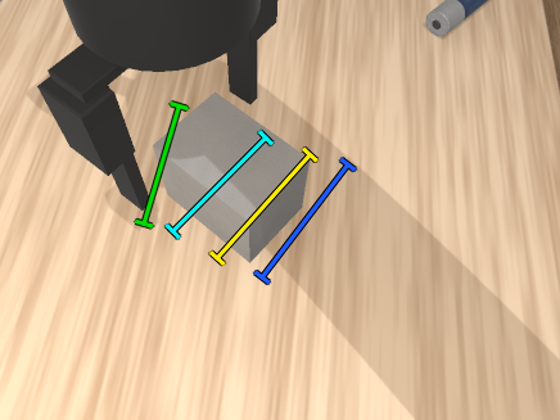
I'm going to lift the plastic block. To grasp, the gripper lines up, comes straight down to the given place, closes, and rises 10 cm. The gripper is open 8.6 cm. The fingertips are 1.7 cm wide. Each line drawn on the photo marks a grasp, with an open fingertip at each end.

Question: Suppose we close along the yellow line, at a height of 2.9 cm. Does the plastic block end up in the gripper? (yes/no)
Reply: yes
